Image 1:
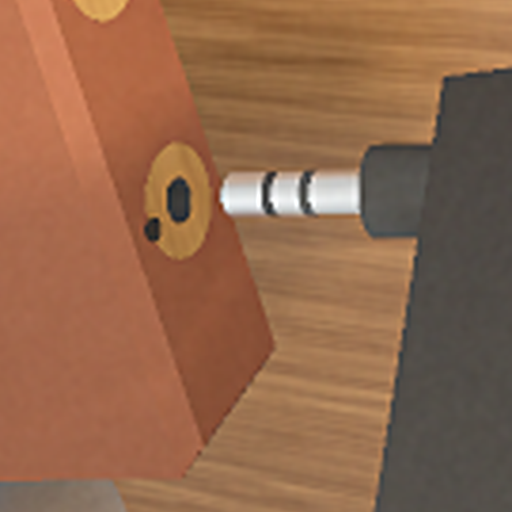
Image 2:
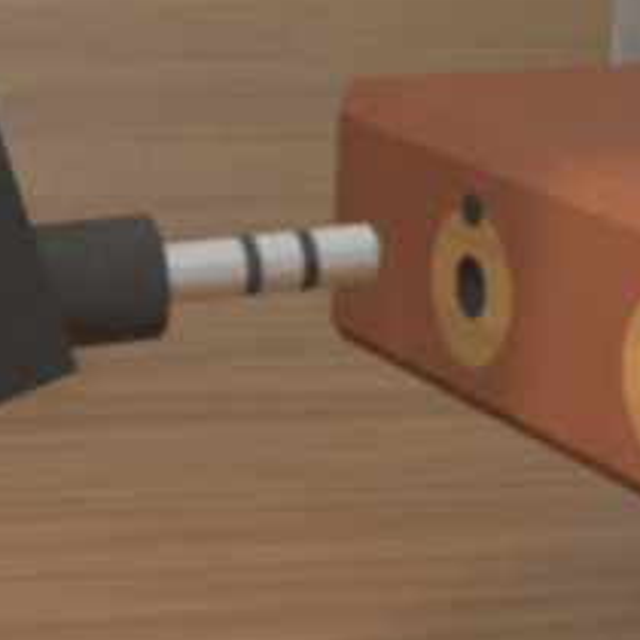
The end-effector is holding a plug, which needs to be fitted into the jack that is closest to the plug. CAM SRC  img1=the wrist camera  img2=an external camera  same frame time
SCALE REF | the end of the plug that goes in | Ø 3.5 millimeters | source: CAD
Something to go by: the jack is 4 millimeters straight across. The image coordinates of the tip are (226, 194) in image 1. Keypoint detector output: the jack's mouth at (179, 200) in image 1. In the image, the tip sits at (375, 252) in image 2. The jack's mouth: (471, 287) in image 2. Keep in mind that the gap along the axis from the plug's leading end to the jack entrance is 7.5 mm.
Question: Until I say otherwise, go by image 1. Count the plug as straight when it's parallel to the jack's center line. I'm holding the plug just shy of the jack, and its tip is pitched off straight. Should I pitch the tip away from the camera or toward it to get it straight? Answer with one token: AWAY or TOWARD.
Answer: AWAY
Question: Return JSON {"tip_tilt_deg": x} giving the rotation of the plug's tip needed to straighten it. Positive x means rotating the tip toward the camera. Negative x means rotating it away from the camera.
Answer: {"tip_tilt_deg": -5}
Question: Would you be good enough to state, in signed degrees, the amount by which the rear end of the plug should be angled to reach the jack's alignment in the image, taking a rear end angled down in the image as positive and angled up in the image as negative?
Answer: -4°
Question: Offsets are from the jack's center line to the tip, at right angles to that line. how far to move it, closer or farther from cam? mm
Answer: farther, 3.5 mm
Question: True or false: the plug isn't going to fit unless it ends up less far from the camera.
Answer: False
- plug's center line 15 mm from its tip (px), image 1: (386, 191)
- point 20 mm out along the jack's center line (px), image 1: (372, 180)
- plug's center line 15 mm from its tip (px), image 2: (134, 278)
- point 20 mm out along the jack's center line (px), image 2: (171, 312)
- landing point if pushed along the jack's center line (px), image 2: (486, 243)
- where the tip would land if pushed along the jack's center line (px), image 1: (155, 201)
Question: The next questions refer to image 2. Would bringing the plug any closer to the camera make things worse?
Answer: Yes
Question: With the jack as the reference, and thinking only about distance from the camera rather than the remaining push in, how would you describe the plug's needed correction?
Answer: Further from the camera
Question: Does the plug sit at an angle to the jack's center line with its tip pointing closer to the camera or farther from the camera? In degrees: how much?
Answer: closer, 7°
